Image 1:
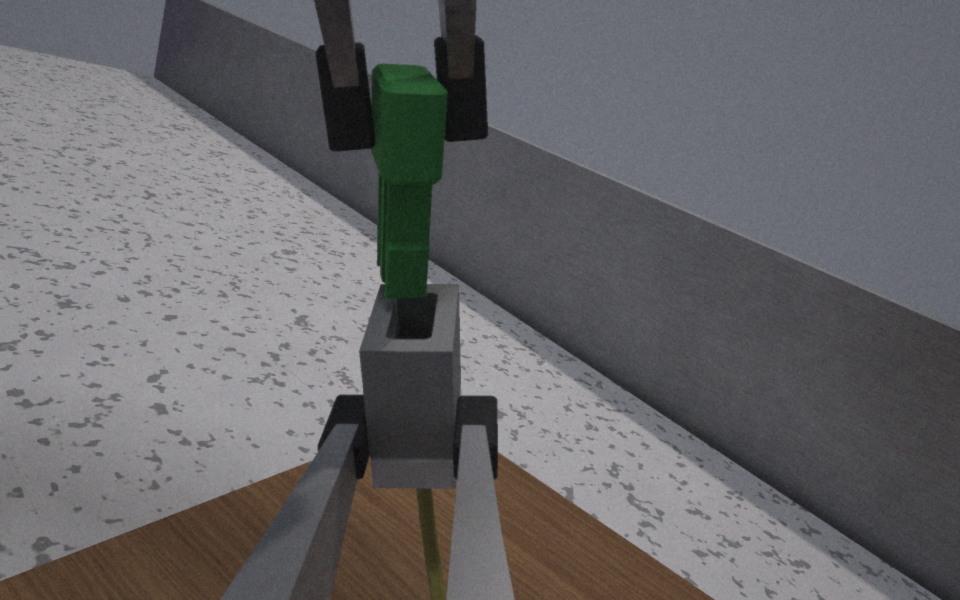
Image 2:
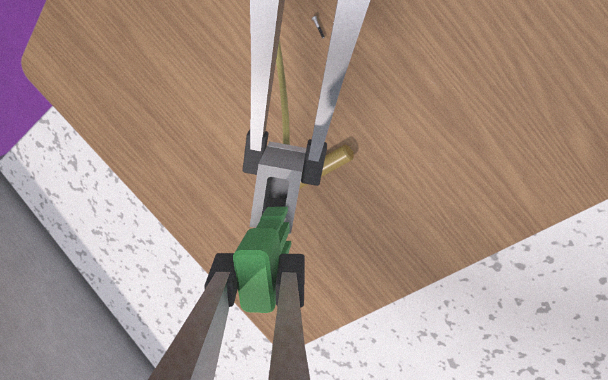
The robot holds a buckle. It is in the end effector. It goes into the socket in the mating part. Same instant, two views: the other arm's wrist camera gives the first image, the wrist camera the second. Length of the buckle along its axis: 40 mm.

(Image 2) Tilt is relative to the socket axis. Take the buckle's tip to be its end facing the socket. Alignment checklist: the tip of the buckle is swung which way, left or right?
right
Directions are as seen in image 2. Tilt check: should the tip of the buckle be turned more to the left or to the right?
left
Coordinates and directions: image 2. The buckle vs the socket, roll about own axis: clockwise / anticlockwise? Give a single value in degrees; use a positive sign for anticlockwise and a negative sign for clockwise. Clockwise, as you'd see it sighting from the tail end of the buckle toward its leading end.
15
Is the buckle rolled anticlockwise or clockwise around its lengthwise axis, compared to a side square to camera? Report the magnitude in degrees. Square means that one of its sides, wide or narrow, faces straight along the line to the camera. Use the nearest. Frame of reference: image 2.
Anticlockwise, 28 degrees
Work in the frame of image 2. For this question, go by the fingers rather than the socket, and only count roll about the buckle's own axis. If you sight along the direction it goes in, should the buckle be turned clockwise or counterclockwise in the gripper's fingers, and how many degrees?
Clockwise, 5 degrees
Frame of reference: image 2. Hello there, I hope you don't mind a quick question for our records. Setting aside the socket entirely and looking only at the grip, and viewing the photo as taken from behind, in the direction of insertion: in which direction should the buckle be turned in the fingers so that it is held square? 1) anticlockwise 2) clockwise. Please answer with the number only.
2
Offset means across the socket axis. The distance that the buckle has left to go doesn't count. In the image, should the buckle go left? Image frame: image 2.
Yes
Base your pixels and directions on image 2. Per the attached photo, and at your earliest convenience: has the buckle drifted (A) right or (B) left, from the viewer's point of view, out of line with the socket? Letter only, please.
A
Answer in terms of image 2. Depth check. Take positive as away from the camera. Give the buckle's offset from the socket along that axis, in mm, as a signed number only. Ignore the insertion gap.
+8.5
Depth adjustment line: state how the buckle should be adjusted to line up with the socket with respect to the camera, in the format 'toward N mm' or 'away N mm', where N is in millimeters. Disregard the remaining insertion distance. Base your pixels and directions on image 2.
toward 8.5 mm
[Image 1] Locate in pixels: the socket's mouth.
(413, 314)
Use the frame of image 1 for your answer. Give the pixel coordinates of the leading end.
(400, 279)
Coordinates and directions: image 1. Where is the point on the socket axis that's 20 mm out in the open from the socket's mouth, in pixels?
(407, 216)
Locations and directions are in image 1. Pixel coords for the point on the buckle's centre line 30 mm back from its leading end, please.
(405, 130)
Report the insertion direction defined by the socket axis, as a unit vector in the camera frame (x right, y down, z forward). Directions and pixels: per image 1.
[0.00, 0.88, 0.47]
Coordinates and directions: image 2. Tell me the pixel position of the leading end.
(279, 226)
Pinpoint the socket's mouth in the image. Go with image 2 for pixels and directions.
(275, 200)
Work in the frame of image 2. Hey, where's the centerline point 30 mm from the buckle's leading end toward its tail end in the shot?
(261, 267)
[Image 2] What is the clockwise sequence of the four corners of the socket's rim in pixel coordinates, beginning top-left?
(267, 176), (289, 180), (282, 223), (261, 219)
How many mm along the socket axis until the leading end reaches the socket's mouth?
3.1 mm
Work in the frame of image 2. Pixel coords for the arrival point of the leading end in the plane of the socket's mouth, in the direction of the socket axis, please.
(280, 222)
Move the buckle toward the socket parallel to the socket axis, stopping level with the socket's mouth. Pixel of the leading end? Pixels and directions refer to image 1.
(401, 293)
